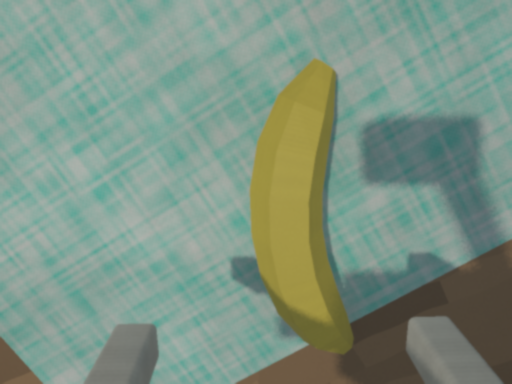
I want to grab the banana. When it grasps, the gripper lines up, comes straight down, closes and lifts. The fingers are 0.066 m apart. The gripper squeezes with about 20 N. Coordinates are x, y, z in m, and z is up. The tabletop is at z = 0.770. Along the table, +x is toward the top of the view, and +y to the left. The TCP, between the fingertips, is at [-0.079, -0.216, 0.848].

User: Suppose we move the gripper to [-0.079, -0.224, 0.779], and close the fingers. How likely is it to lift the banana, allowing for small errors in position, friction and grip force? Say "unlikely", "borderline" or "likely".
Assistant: likely

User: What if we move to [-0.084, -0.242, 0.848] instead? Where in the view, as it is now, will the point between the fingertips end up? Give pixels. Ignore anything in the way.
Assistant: [378, 353]

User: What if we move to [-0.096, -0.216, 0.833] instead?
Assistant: [278, 353]
